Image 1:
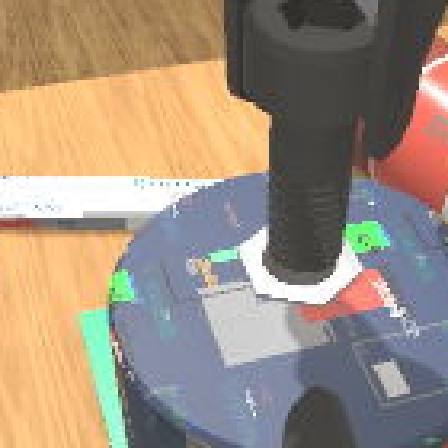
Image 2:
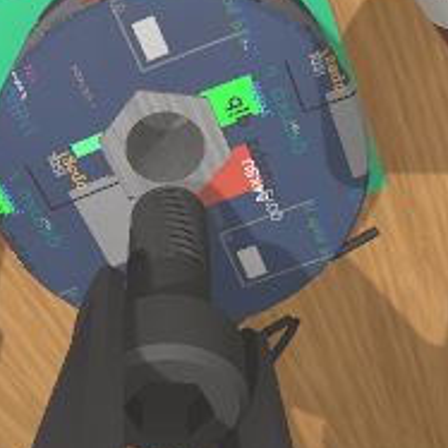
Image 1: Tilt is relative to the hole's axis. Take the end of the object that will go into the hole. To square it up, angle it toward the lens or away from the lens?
Toward the lens

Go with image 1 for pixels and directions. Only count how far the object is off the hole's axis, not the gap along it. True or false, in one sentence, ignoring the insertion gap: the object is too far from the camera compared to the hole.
False, it is not too far from the camera.

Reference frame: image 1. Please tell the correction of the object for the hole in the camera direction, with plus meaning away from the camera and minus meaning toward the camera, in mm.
+11.6 mm

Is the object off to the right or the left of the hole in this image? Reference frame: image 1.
The right

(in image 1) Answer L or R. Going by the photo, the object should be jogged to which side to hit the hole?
L
